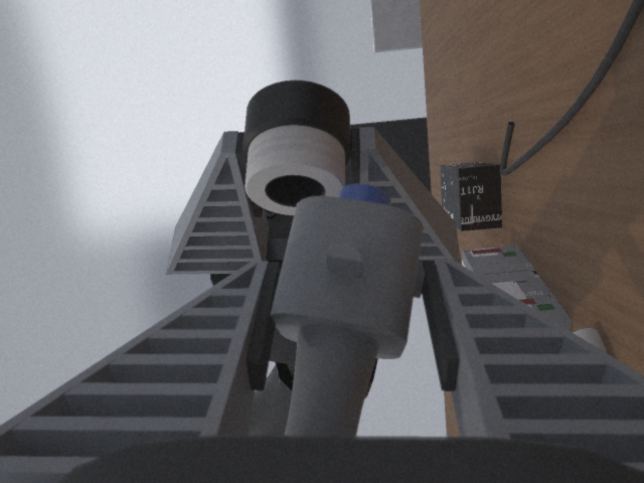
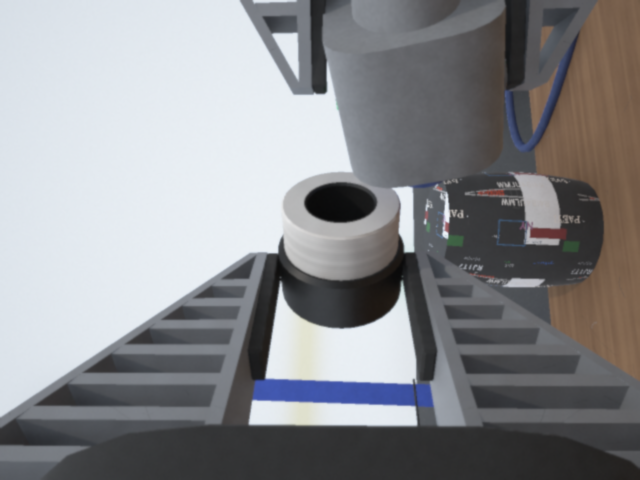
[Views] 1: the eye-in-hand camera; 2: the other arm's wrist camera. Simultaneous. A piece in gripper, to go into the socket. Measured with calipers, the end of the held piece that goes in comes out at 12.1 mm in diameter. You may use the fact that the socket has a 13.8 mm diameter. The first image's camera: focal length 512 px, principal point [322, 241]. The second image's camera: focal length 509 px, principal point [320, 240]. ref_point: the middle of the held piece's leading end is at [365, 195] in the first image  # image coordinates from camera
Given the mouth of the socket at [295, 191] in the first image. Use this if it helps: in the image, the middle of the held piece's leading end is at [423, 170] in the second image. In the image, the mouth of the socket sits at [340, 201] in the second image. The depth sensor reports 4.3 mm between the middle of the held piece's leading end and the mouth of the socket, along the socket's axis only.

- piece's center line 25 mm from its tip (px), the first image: [346, 299]
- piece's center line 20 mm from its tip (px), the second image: [413, 79]
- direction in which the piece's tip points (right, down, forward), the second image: [0.22, 0.72, 0.66]
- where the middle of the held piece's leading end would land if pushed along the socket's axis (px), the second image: [421, 188]
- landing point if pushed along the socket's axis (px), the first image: [365, 180]
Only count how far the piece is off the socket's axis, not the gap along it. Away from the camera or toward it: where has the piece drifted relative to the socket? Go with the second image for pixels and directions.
Away from it
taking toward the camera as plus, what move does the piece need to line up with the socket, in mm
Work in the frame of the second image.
+6 mm
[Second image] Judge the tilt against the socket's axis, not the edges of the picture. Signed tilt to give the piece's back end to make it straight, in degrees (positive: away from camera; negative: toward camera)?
+5.9°
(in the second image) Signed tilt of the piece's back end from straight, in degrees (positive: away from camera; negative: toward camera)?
-5.9°
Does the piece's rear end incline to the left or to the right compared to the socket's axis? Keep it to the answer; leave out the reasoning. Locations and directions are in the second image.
left
